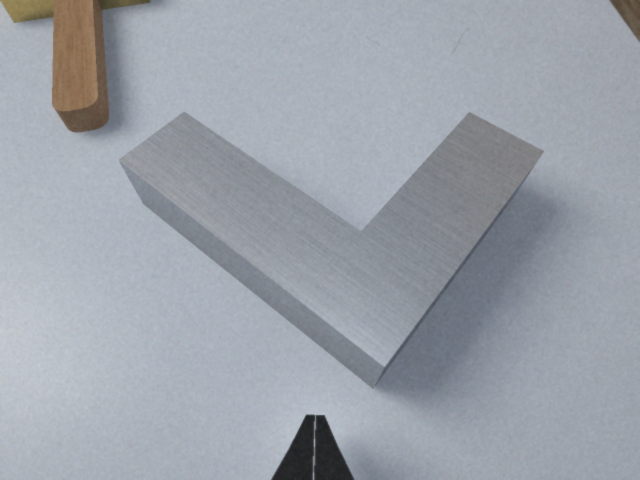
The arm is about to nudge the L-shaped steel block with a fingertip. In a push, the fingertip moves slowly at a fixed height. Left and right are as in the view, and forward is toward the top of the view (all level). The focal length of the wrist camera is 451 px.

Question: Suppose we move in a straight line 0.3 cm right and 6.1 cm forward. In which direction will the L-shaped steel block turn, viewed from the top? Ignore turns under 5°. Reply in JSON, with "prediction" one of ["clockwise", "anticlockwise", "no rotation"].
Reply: {"prediction": "no rotation"}

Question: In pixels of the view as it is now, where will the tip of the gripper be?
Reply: (326, 234)

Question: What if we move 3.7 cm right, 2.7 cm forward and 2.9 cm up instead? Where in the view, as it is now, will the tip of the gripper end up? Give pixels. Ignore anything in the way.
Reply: (465, 296)
